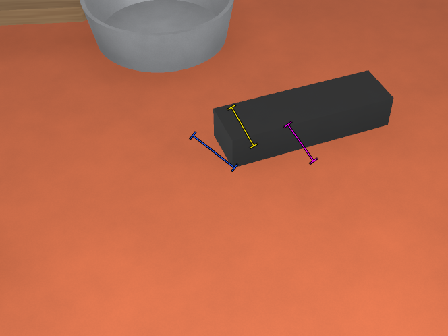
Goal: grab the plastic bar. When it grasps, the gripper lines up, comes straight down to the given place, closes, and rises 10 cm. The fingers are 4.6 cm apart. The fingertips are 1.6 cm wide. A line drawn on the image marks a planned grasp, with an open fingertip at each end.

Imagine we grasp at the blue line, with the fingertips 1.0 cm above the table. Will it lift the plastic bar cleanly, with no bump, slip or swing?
No
